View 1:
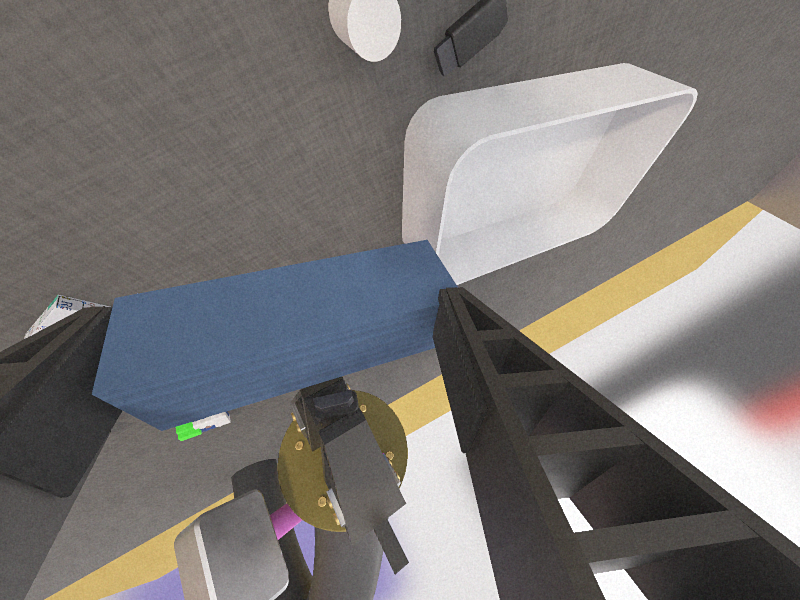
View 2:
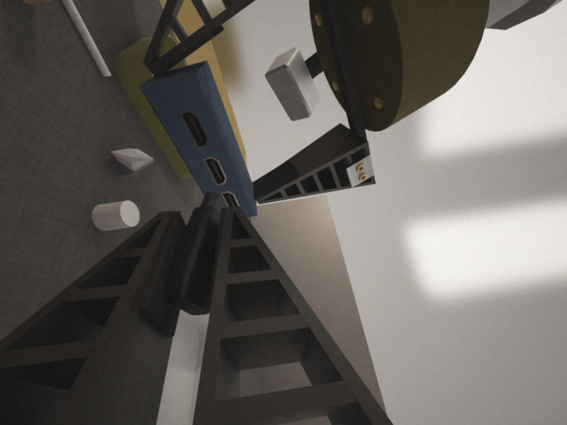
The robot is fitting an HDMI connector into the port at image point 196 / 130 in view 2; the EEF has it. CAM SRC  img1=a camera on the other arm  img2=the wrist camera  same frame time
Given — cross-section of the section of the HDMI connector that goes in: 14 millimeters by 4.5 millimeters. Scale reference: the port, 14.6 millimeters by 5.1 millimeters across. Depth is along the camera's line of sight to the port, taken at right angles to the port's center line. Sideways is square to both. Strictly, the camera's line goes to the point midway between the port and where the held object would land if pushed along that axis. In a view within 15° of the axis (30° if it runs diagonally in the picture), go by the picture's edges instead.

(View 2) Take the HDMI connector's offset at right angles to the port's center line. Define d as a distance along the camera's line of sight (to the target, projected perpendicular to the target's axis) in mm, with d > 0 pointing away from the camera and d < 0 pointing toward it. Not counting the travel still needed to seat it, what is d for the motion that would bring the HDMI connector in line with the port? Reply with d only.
-13.7
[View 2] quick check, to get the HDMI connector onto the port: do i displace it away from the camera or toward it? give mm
toward the camera, 13.7 mm
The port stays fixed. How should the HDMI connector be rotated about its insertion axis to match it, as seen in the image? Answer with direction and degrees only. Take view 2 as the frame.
clockwise 5.7 degrees
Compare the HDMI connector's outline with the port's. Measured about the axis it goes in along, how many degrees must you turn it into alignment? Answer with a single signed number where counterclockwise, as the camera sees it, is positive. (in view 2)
-5.7 degrees
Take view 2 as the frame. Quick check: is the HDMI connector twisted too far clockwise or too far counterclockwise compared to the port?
counterclockwise
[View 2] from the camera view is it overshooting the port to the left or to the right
to the right
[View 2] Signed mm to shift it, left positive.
16.1 mm
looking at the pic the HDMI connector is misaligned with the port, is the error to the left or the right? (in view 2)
to the right
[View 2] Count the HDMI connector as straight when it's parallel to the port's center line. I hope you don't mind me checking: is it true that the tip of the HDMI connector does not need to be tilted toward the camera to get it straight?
Yes
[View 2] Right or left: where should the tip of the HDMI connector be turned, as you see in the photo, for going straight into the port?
left
